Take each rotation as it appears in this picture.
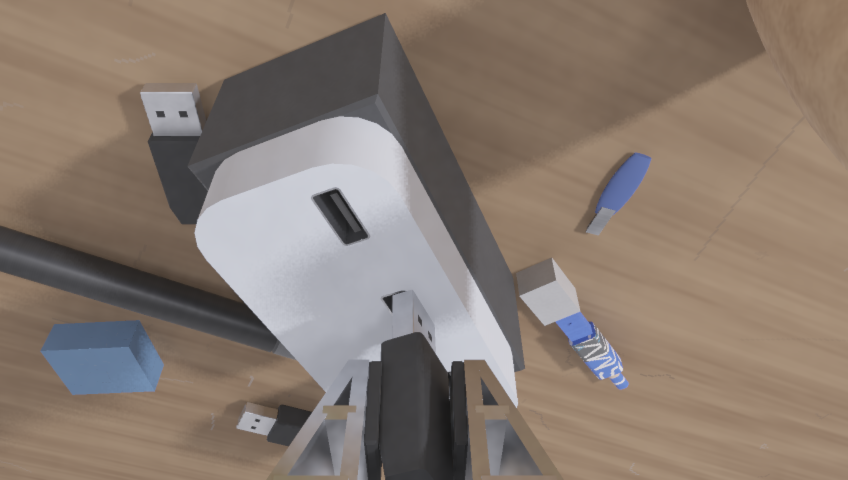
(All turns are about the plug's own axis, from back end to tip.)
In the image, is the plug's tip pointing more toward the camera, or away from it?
away

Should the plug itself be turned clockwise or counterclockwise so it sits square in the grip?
clockwise
